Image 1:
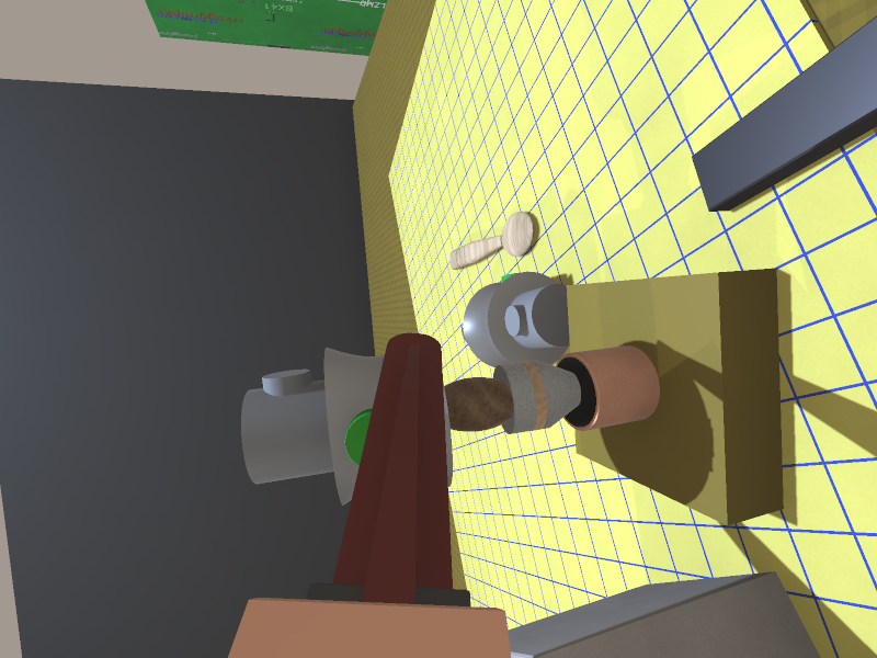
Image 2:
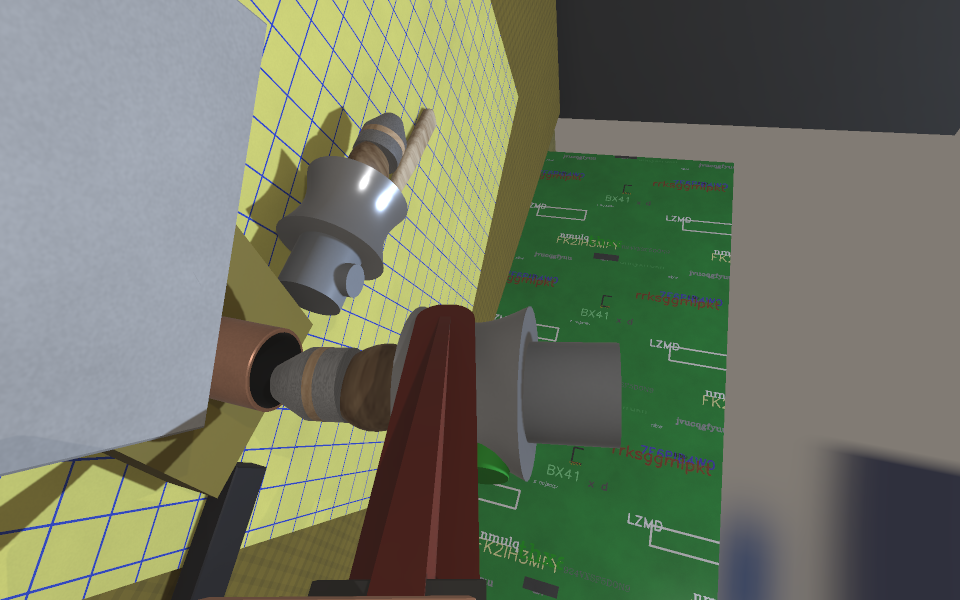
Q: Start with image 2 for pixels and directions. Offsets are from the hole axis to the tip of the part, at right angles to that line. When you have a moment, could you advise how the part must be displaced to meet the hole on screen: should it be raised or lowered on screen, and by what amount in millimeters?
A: Raised, 3.7 mm
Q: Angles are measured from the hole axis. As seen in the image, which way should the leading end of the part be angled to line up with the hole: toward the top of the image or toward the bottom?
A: top
